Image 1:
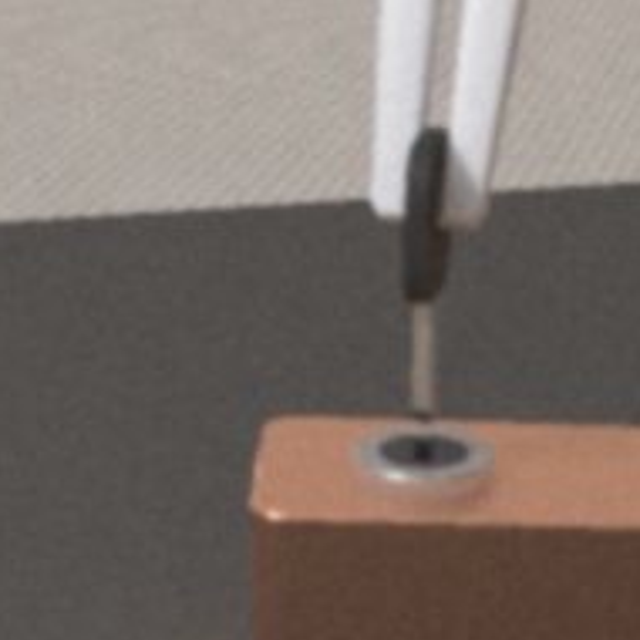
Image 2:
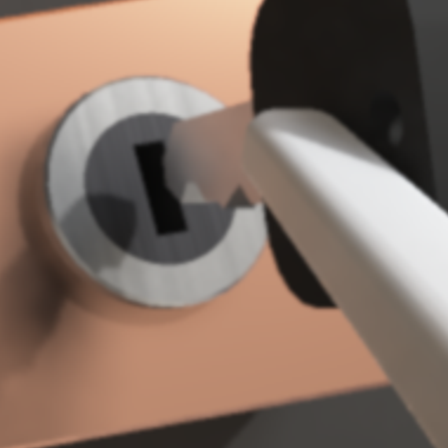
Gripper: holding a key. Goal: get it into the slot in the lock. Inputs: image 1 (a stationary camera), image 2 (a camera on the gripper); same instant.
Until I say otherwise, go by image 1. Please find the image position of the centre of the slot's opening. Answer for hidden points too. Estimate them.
(424, 451)

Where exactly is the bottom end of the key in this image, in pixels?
(425, 421)

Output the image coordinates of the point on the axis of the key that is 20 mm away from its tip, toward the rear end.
(427, 290)

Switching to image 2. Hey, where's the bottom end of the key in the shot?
(178, 171)

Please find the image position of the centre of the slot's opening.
(160, 187)

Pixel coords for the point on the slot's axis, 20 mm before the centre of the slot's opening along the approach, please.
(249, 154)

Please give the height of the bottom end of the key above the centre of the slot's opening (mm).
5.2 mm

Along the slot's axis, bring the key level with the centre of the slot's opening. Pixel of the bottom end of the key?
(157, 179)

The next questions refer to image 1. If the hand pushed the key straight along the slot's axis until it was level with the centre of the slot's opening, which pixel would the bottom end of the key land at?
(424, 453)

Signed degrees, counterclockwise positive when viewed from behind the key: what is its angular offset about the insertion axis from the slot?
-9

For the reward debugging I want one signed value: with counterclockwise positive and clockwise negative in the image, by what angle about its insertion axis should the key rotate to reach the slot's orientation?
9°

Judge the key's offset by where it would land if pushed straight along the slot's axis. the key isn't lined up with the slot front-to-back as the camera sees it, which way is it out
forward, toward the camera

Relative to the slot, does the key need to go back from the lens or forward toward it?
Back from the lens, 0.7 mm.

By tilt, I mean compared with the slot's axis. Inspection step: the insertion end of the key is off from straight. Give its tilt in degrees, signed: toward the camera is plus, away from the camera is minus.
3°
